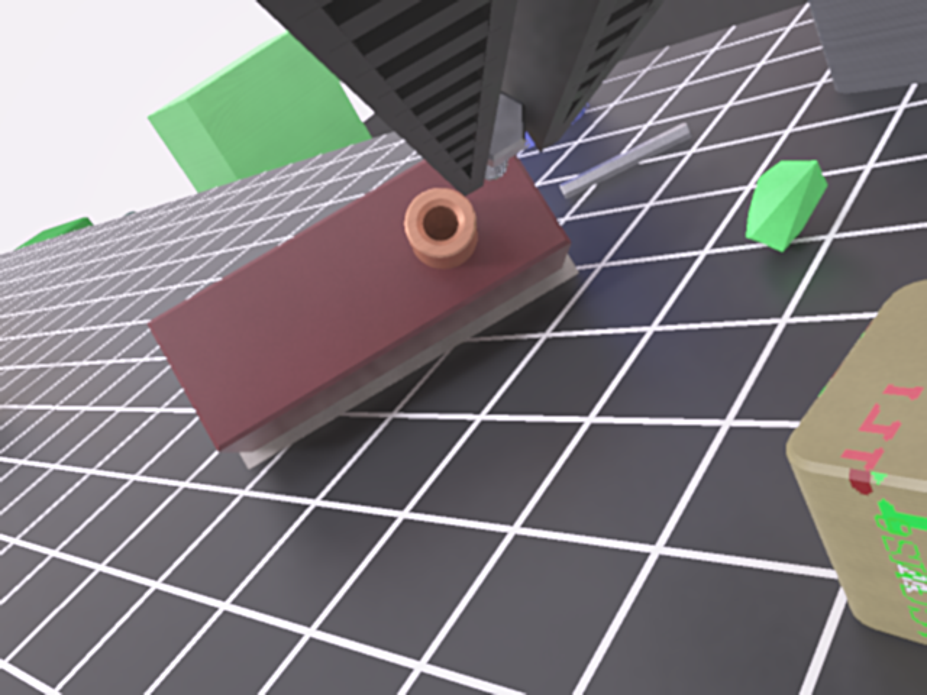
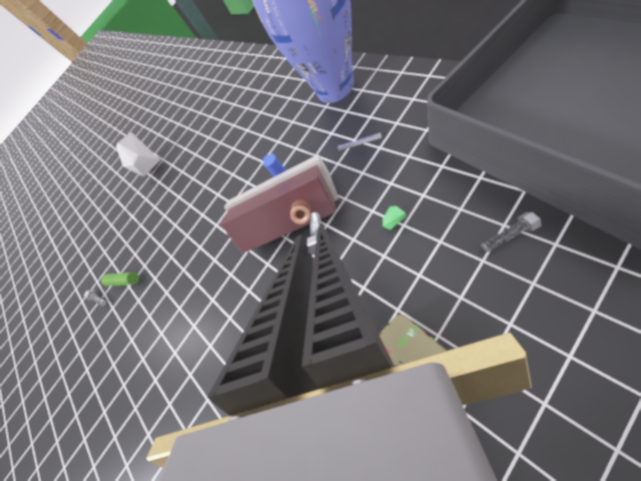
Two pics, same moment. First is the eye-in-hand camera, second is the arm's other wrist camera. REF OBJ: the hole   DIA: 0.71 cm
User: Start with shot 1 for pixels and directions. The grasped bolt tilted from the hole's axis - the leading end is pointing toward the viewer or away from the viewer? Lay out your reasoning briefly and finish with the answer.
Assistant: If it were straight, the grasped bolt would be seen about 18° from end-on
It's seen about 10° from end-on
Its rear end leans 18 - 10 = 8° toward the viewer, so its leading end points away from the viewer
So: Away
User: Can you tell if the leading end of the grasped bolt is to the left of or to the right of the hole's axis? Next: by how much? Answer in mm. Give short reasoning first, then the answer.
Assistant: Leading end at (490, 163), hole at (440, 222)
Gap along the axis ≈ 13.4 mm
Pushed straight in, it lands at (491, 185)
Its miss has a component of 54.9 px to the right
Scale that way ≈ 5.22 px/mm
Offset = 54.9 / 5.22 = 10.5 mm
So: 10.5 mm right
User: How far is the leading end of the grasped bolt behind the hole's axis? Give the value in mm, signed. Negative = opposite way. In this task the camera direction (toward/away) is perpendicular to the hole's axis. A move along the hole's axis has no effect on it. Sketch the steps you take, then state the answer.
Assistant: Shot 1: leading end at (490, 163), hole at (440, 222)
Shot 2: leading end at (315, 216), hole at (300, 215)
Let g be the gap along the axis, d the offset away from shot 1's camera, and s the offset to the right in shot 1
s ≈ 10.5 mm
In shot 1 it looks 7.8 mm out along the axis: 0.25 g + 0.96 d - 0.11 s = 7.8
In shot 2 it looks -0.5 mm out along the axis: 0.46 g - 0.88 d - 0.15 s = -0.5
Solving: g = 13.5 mm, d = 5.8 mm
So: +5.8
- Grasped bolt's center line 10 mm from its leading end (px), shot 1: (491, 152)
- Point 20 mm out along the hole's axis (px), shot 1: (433, 192)
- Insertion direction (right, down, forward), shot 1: [0.04, 0.11, 0.99]
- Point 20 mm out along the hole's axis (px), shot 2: (298, 230)
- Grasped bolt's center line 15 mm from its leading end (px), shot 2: (315, 230)
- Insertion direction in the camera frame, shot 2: [0.00, -0.53, 0.85]
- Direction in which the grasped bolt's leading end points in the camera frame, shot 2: [-0.01, -0.63, 0.77]
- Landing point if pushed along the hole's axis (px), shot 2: (315, 207)
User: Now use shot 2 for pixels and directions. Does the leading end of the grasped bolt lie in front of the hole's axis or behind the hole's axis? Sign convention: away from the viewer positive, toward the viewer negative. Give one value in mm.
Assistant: -6.9
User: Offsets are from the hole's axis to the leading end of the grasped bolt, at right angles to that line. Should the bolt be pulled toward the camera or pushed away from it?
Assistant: pushed
